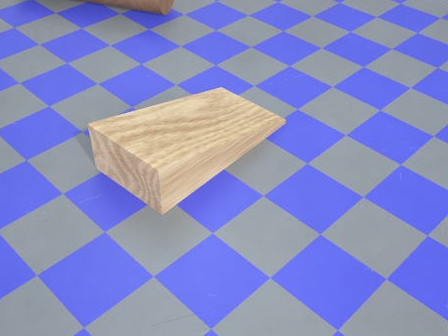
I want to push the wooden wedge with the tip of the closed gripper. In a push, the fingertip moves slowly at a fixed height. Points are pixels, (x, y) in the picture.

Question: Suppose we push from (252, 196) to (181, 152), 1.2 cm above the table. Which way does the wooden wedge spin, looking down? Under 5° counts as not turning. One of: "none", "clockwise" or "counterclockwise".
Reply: clockwise
